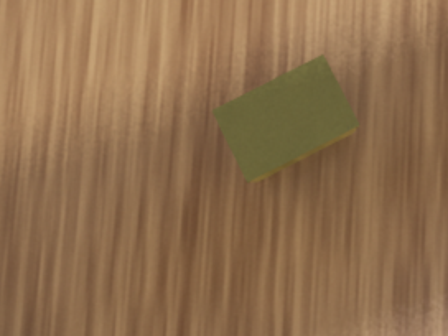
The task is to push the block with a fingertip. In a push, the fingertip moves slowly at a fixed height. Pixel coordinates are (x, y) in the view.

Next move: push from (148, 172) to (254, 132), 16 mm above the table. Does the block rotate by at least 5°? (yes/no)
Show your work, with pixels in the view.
In the view, it goes mostly right.
The center of mass is at (288, 122).
The push's line passes through the center of mass.
Pushing right, through the center of mass, slides it with almost no turn.
Answer: no
